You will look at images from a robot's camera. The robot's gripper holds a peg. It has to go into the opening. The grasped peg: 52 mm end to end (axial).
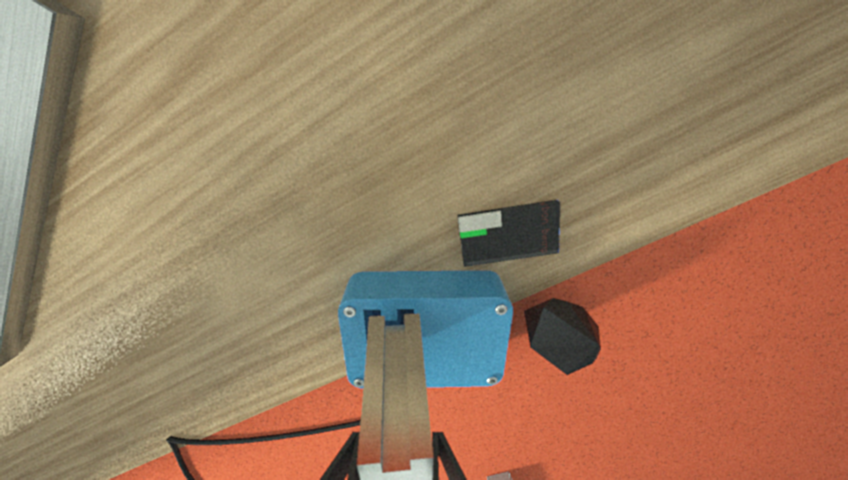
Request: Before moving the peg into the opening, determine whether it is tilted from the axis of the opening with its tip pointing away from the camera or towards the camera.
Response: towards
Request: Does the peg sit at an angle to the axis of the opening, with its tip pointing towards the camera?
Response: yes
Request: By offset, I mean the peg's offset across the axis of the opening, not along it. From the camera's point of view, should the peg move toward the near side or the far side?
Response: Toward the far side.
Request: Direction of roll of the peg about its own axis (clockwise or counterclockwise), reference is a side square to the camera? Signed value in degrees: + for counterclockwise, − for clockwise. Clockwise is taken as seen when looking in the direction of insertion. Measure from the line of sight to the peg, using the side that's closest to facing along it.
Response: 2
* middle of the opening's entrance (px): (389, 328)
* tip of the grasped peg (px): (395, 332)
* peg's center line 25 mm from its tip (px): (396, 388)
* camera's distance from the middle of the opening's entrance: 14.4 cm
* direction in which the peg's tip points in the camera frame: [-0.09, -0.55, 0.83]
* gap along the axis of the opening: 4 mm
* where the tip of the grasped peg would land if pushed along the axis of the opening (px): (396, 325)
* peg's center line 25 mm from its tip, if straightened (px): (390, 382)
